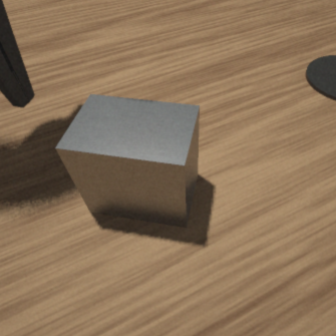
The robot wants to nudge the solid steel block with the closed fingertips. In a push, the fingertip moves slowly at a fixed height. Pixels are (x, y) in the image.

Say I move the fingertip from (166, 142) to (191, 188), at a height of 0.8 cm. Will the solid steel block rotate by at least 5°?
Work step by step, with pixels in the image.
In the image, it goes mostly down.
The center of mass is at (140, 163). Projected to the push's height, it's at (145, 186).
The push's line passes right of the center of mass.
Pushing down, right of the center of mass, turns it clockwise.
Answer: Yes
